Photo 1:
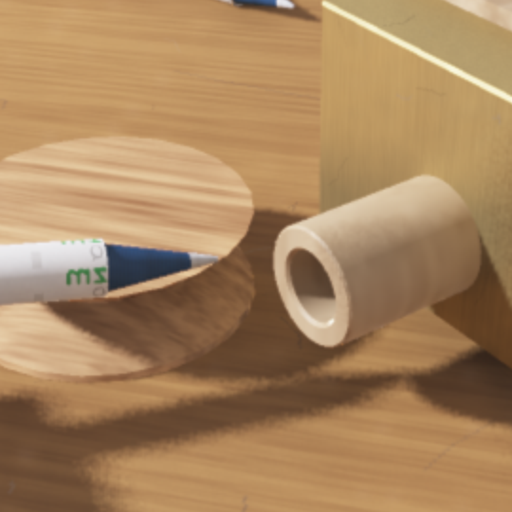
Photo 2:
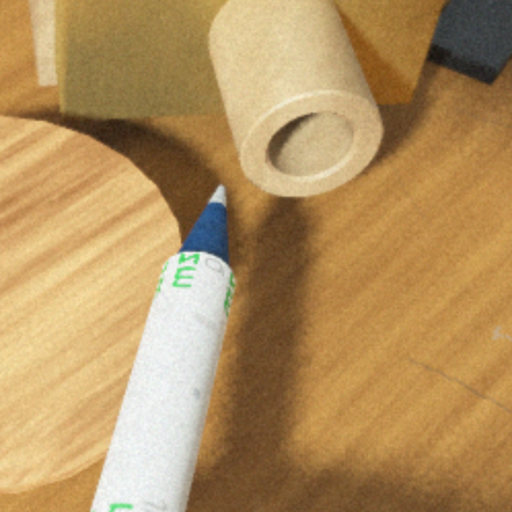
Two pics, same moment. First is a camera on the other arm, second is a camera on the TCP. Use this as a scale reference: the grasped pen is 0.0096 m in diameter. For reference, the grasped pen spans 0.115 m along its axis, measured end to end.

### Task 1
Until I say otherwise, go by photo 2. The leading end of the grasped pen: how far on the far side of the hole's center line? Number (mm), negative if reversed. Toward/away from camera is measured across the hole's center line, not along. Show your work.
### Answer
Photo 2: leading end at [221, 188], hole at [311, 148]
Photo 1: leading end at [217, 259], hole at [310, 287]
Let g be the gap along the axis, d the offset away from photo 2's camera, and s the offset to the right in photo 2
s ≈ -13.8 mm
In photo 2 it looks 1.1 mm out along the axis: 0.72 g + 0.7 d + 0.04 s = 1.1
In photo 1 it looks -10.4 mm across the axis (down is positive): 0.94 d + 0.34 s = -10.4
Solving: g = 8.2 mm, d = -6.1 mm
Answer: -6.1
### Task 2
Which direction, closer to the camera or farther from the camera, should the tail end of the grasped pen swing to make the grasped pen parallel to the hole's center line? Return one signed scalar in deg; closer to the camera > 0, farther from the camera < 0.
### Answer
-12
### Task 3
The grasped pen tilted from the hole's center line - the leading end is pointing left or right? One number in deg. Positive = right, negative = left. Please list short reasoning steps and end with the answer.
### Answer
Leading end at [221, 188]
50 mm back along its center line: [149, 467]
If it were straight, that would be at [302, 502]
The difference has a component of 130.5 px left
At about 9.04 px/mm, that's 130.5 / 9.04 = 14.4 mm
Its tail end leans asin(14.4 / 50) = 17° that way, so its leading end points right
Answer: 17
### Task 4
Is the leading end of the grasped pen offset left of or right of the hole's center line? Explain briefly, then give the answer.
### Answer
Leading end at [221, 188], hole at [311, 148]
Gap along the axis ≈ 8.1 mm
Pushed straight in, it lands at [211, 149]
Its miss has a component of 96.4 px left
Scale that way ≈ 7.0 px/mm
Offset = 96.4 / 7.0 = 13.8 mm
Answer: Left
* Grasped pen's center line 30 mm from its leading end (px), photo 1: [37, 273]
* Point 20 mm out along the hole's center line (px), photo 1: [207, 330]
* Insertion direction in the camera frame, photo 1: [0.83, -0.35, 0.44]
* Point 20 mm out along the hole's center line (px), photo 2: [346, 248]
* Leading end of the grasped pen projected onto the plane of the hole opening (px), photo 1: [257, 243]
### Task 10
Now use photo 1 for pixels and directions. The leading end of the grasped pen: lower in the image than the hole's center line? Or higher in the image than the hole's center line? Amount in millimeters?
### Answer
Higher, 10.1 mm
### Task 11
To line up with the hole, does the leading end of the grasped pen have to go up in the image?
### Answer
No
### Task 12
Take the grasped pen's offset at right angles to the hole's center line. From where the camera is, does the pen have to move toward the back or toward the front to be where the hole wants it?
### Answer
front
